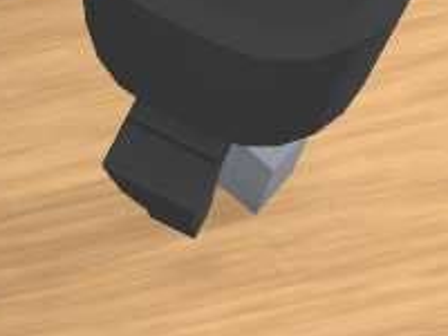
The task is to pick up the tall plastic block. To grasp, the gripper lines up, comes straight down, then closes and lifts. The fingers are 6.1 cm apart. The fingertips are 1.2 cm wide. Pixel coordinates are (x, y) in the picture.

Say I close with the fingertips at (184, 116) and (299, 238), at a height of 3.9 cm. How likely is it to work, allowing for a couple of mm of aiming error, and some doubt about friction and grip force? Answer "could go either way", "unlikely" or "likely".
likely
